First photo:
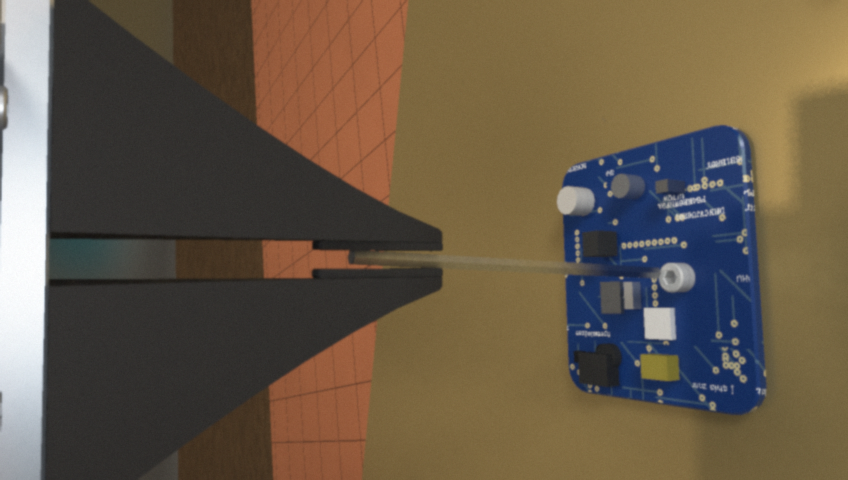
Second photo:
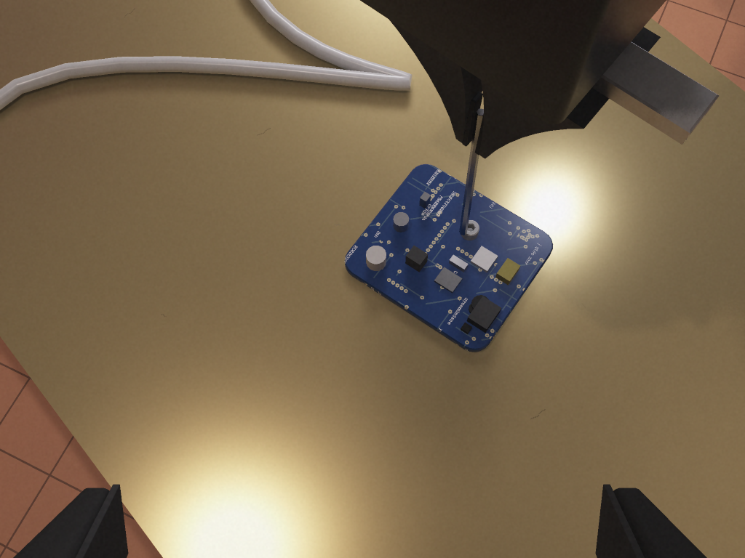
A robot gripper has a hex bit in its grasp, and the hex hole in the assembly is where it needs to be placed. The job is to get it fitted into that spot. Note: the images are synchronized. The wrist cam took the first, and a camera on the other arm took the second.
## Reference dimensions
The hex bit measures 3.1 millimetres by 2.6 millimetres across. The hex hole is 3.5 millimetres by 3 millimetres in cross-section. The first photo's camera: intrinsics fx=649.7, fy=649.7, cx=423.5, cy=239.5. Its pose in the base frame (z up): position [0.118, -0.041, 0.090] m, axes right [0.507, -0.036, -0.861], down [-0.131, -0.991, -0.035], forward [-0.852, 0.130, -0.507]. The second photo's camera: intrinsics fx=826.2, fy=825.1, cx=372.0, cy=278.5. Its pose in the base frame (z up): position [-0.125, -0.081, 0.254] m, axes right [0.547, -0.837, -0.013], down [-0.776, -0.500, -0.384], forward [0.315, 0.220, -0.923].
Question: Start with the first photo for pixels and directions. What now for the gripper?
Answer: Turn the hex bit 4° counterclockwise, as seen from its rear end. Shift the hex bit 1.0 mm toward the bottom of the picture and 3.7 mm to the near side. Then slide it straight in.
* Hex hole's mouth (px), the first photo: (669, 277)
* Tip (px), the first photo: (656, 273)
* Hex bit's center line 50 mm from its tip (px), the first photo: (490, 264)
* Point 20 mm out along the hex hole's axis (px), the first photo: (609, 276)
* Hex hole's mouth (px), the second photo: (470, 227)
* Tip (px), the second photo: (463, 232)
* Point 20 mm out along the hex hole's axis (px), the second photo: (475, 203)
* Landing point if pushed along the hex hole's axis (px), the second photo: (462, 232)
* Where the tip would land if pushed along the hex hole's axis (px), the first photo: (657, 273)
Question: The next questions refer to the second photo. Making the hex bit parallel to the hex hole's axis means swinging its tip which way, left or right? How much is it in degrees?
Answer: Left, 1°
